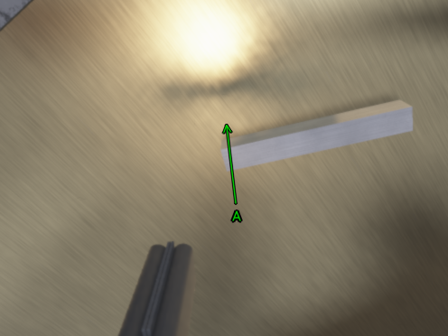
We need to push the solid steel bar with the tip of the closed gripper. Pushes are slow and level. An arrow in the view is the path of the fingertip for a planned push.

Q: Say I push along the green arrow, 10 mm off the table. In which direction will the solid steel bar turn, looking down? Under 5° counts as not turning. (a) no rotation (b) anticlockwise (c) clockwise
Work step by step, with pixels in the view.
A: The push goes from (235, 203) to (226, 125).
In the view, it goes mostly up.
The center of mass is at (313, 135).
The push's line passes left of the center of mass.
Pushing up, left of the center of mass, turns it clockwise.
Answer: c
